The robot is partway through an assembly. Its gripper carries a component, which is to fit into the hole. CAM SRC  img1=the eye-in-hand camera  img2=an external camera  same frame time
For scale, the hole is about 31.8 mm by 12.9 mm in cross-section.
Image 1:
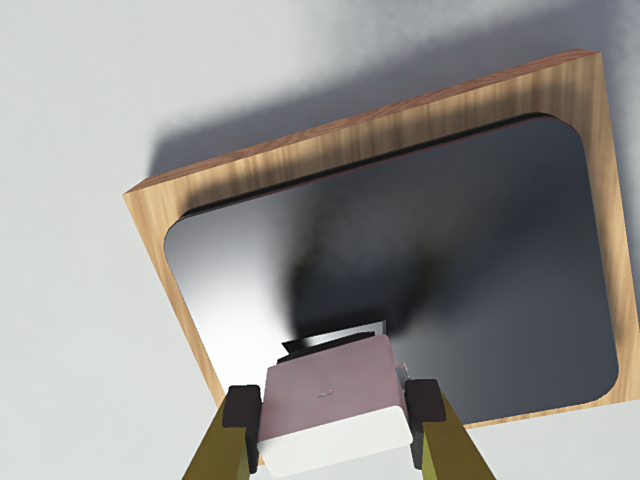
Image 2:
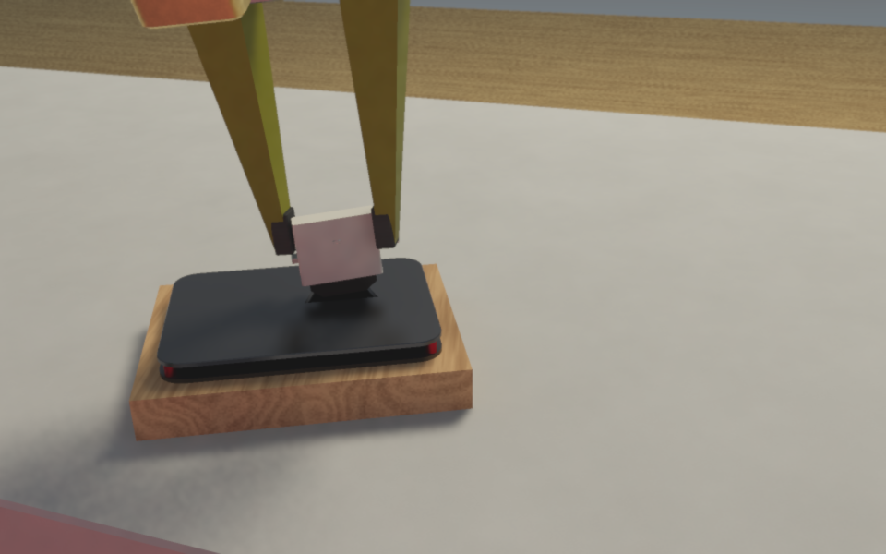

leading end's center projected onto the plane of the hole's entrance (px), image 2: (344,294)
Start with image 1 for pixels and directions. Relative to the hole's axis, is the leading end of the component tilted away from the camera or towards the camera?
towards
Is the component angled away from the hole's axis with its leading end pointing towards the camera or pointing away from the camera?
towards
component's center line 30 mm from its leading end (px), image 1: (333,421)
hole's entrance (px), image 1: (338,351)
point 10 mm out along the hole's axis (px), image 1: (336,369)
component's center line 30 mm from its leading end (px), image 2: (335,230)
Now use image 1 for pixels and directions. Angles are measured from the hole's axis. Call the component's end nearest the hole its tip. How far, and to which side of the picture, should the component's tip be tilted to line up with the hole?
6.2° to the right
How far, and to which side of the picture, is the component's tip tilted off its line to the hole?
6.2° to the left
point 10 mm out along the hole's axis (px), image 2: (339,274)
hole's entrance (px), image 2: (340,293)
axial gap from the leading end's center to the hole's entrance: 1.9 mm
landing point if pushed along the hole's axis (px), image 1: (331,348)
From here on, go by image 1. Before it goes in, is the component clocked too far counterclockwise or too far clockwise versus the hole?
counterclockwise
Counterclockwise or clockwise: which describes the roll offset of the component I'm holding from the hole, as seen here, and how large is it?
Counterclockwise, 1.6°.
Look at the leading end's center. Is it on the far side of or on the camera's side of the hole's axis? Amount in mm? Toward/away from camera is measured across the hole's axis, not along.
camera's side, 0.7 mm
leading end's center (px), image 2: (344,290)
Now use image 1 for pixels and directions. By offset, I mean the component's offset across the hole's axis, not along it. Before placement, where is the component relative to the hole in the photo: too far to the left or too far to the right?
It's too far to the left.
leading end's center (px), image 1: (331,351)
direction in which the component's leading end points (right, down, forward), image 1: [0.00, -0.43, 0.91]
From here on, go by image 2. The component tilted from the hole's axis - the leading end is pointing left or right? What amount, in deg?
right, 4.6°
